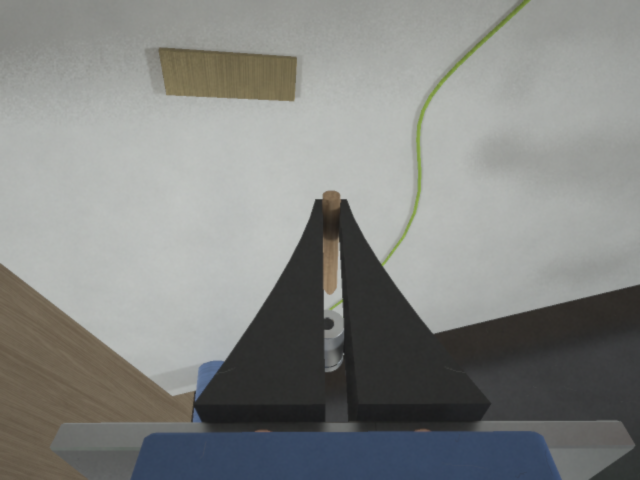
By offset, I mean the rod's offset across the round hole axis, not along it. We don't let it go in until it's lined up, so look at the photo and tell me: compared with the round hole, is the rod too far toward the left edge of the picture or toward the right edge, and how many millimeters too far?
Toward the right edge, 1.2 mm
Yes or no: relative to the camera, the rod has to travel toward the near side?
Yes
